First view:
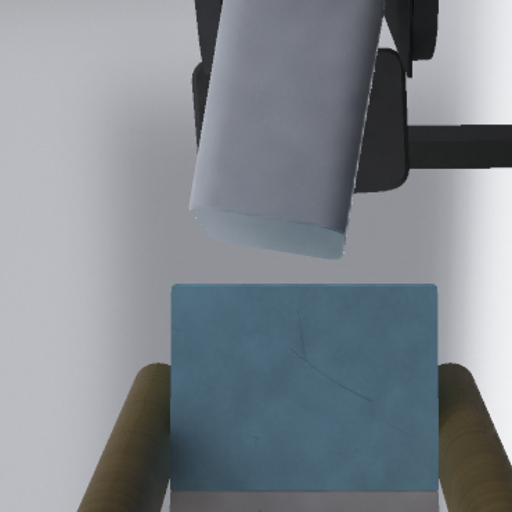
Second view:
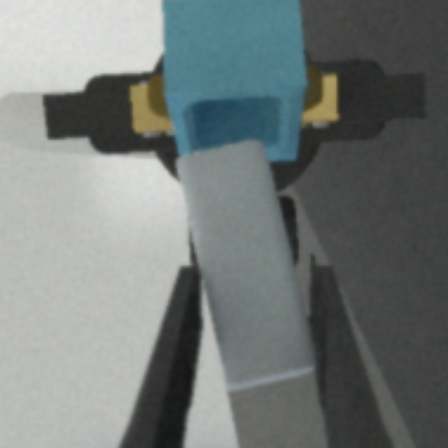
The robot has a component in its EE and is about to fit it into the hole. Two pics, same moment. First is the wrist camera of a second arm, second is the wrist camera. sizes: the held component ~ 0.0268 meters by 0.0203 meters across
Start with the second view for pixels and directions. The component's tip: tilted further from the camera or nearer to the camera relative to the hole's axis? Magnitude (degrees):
Nearer, 3 deg
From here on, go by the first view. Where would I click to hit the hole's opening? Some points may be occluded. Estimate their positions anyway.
[304, 308]
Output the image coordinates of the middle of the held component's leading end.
[270, 236]
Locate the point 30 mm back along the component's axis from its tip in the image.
[306, 19]
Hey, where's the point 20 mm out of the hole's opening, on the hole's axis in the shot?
[304, 162]
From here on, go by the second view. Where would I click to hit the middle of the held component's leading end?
[221, 168]
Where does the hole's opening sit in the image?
[238, 131]
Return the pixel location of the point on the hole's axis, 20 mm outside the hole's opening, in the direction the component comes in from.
[242, 207]
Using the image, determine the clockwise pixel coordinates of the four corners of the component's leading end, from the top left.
[174, 156], [264, 137], [260, 178], [183, 195]
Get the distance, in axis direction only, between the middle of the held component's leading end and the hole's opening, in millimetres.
10.2 mm
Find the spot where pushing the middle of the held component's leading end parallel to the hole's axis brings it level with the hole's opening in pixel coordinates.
[219, 129]
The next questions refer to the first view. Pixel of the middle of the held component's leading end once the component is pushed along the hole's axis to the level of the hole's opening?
[270, 309]
